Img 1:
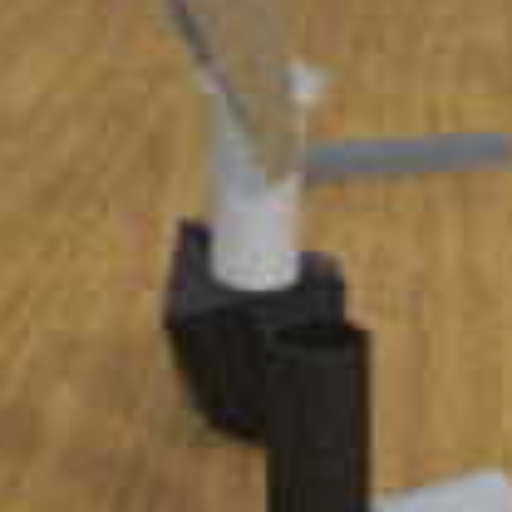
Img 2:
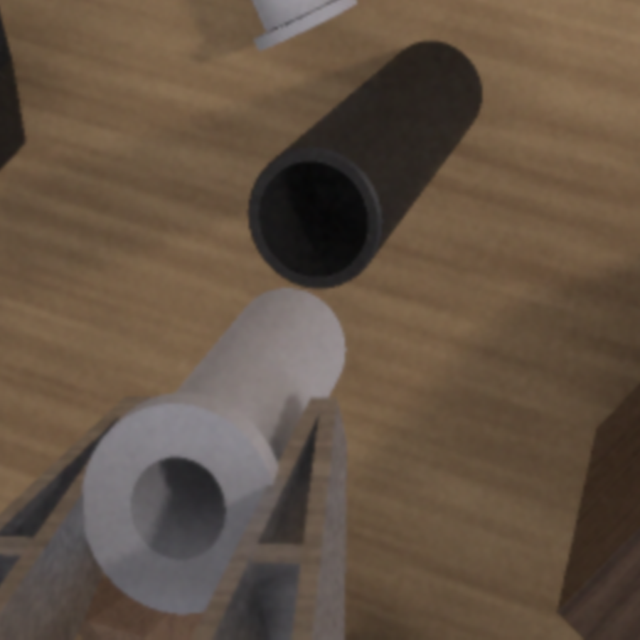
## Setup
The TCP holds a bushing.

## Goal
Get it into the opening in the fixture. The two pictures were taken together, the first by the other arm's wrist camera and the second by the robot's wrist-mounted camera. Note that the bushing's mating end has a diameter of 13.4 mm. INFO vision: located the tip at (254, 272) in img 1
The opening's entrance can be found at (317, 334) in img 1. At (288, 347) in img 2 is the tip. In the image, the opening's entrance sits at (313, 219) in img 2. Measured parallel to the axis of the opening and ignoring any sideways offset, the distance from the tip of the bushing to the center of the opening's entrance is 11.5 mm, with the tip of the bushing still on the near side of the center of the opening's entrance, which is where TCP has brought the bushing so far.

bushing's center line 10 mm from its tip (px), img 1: (255, 211)
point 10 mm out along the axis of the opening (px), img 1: (317, 275)
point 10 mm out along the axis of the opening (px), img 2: (282, 251)
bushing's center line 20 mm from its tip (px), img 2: (225, 439)
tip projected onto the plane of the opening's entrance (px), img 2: (323, 302)
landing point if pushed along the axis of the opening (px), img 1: (255, 341)

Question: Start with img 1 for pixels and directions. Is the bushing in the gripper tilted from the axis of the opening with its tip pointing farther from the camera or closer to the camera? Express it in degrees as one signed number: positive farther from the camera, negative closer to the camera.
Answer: 4

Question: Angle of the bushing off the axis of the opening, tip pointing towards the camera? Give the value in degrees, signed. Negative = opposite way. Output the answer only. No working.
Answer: -4

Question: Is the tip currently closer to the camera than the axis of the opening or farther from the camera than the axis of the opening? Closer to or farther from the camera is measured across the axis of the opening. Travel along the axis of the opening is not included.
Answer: closer

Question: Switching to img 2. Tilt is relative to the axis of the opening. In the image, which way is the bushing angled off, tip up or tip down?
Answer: Tip down

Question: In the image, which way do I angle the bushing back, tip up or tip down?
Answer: Tip up

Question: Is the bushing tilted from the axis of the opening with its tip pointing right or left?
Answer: left

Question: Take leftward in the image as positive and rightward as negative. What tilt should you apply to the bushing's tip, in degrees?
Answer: -4°
